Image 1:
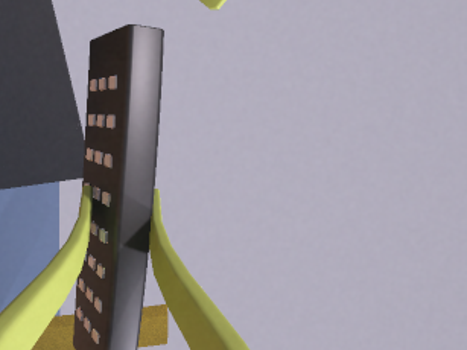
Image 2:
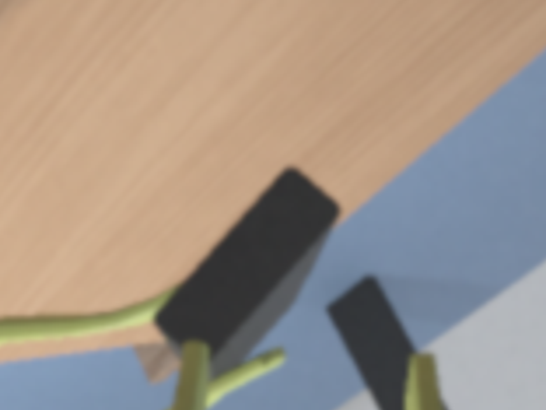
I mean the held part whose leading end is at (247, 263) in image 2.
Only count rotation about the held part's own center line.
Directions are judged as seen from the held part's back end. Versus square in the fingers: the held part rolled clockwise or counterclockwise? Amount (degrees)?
clockwise, 22 degrees
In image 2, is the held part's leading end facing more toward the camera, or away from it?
toward
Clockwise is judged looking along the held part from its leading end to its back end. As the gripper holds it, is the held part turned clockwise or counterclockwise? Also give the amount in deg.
counterclockwise, 22 degrees
